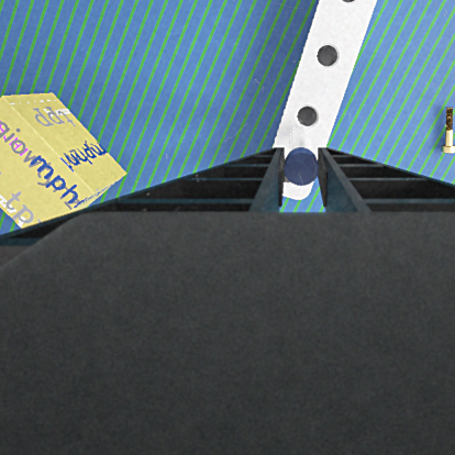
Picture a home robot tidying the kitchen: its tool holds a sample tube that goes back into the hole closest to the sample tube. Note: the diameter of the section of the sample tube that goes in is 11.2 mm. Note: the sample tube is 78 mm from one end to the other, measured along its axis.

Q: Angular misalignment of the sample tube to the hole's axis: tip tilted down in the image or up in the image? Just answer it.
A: up
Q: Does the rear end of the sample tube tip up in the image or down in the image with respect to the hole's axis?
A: down
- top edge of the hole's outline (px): (307, 106)
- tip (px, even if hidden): (299, 133)
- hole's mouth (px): (307, 116)
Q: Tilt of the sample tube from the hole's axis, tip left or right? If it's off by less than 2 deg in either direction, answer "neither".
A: neither
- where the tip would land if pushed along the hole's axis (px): (299, 132)
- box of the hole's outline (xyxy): [297, 106, 317, 126]
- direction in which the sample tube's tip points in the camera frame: [0.00, -0.24, 0.97]
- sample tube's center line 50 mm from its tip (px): (300, 153)
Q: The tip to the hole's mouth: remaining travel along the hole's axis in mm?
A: Unclear when looking along the axis: roughly 2 to 26 mm. A side view would help.
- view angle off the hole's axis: 6 deg
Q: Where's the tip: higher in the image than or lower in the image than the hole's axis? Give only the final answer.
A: lower
